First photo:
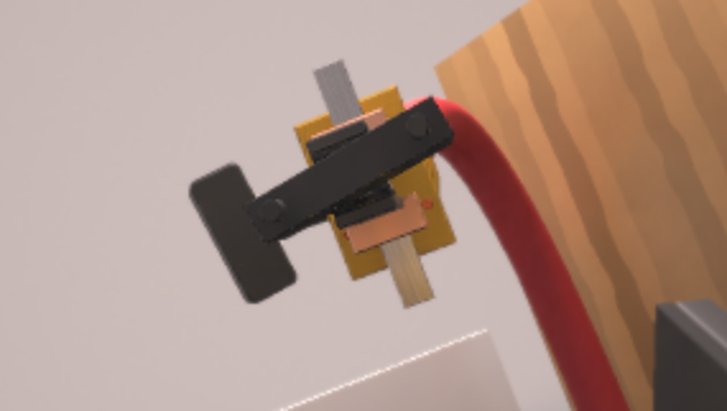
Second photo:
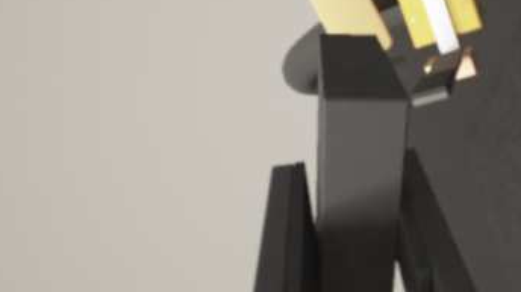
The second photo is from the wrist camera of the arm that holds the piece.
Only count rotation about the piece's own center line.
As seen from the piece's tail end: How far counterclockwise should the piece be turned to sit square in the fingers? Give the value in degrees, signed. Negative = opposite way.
8.6
